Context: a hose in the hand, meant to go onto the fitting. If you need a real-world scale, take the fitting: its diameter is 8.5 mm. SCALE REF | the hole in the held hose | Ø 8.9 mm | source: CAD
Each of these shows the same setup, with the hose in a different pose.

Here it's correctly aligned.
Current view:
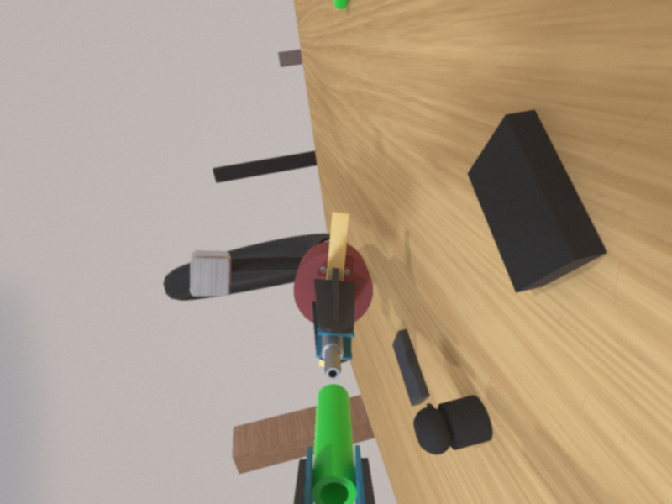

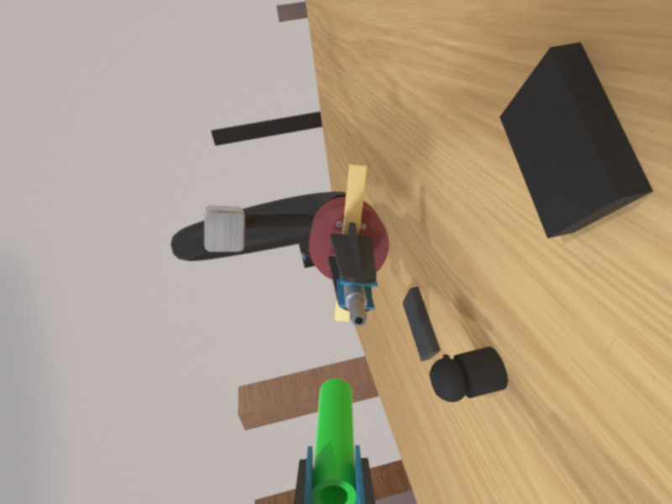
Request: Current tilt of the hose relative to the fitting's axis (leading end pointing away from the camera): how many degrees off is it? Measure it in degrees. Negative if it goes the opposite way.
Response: 1
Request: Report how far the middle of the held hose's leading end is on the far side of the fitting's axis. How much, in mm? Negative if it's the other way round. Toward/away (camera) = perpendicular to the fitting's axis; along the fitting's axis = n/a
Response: 18
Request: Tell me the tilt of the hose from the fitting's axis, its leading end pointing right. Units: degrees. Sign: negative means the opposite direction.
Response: 2
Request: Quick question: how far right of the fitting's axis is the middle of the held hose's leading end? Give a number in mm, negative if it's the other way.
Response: -13
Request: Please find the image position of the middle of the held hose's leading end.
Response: (335, 391)
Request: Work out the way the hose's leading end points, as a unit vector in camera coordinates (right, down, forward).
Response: [0.01, -0.31, 0.95]

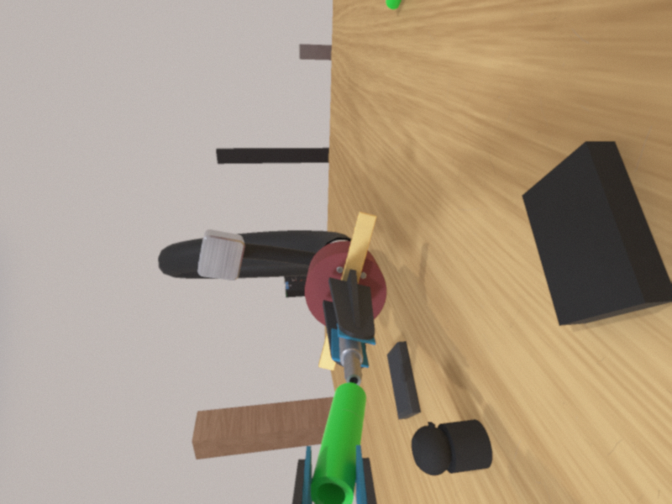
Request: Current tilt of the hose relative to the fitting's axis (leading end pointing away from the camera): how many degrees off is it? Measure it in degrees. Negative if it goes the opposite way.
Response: -1
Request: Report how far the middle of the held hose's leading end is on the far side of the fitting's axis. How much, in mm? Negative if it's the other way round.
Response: 0
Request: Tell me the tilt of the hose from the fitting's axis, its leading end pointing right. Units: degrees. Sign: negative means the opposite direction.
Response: 10
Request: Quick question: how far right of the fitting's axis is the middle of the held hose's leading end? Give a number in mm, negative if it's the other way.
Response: -2
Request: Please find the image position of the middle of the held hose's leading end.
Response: (350, 396)
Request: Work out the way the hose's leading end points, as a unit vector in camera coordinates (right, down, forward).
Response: [0.15, -0.26, 0.95]
